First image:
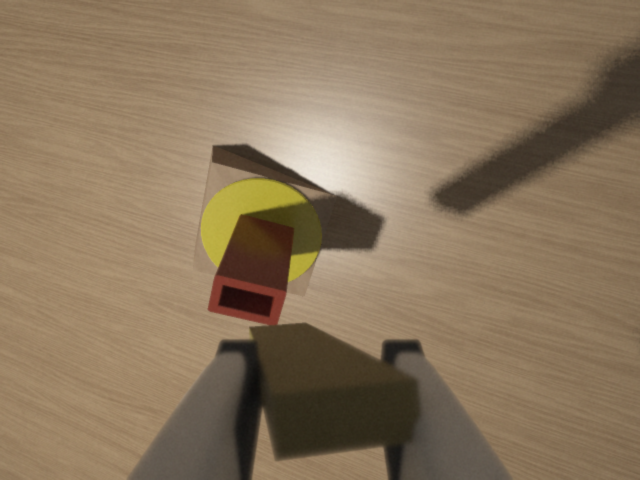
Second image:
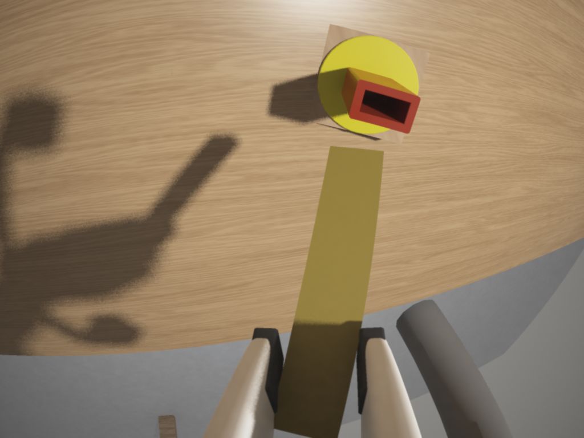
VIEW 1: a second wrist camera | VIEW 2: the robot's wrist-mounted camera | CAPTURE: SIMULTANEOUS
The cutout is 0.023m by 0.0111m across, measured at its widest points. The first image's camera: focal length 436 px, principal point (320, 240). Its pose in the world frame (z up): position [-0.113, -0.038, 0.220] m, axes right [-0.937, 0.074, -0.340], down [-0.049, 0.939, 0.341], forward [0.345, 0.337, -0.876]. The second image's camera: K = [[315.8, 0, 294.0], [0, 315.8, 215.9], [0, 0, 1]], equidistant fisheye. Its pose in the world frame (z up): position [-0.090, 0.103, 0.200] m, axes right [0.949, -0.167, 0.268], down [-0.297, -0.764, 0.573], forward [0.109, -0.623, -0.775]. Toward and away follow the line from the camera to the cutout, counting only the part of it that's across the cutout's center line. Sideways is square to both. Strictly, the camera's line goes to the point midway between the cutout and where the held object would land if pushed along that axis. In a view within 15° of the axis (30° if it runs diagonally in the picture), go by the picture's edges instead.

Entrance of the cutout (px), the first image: (246, 301)
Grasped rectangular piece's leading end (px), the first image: (278, 336)
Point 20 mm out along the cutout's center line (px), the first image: (239, 331)
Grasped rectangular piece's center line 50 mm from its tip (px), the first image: (298, 359)
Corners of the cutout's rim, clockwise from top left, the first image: (222, 285), (275, 297), (269, 317), (218, 305)
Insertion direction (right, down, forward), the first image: [0.00, -0.46, 0.89]
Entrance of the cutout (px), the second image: (385, 107)
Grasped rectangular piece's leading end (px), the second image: (357, 154)
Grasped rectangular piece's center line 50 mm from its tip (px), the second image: (336, 284)
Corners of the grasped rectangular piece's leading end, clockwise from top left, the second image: (330, 145), (384, 151), (382, 163), (331, 158)
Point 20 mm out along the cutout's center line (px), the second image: (393, 117)
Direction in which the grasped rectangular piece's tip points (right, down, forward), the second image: [0.21, -0.90, 0.38]
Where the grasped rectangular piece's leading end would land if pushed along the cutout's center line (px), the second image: (349, 128)
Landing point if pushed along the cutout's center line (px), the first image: (285, 281)

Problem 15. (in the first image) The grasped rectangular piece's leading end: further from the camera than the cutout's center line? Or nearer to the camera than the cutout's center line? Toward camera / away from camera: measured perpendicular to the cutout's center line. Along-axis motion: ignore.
Nearer

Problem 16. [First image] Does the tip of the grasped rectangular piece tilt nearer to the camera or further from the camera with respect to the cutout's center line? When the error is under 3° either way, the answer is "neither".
Further

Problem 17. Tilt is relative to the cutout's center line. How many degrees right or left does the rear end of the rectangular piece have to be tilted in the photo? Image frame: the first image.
4° left.

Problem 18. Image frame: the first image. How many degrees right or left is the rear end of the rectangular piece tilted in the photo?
4° right.

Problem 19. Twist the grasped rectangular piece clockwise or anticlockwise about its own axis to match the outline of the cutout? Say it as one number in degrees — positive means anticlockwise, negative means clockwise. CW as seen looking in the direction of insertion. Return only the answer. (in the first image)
-16

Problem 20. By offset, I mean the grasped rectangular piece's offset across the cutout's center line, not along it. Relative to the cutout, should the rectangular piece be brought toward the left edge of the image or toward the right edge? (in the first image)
It should be brought toward the left edge.

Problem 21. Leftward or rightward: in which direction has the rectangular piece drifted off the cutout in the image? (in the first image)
Rightward

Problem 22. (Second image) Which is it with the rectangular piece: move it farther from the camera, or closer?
Move it closer to the camera, 1.4 mm.

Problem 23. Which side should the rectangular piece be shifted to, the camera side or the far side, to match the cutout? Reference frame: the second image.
The camera side, 1.4 mm.

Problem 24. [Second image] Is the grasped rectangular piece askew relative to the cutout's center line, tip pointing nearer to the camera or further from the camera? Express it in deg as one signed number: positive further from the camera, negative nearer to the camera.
-26

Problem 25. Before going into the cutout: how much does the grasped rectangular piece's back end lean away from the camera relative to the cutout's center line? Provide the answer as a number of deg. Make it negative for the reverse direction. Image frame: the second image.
26
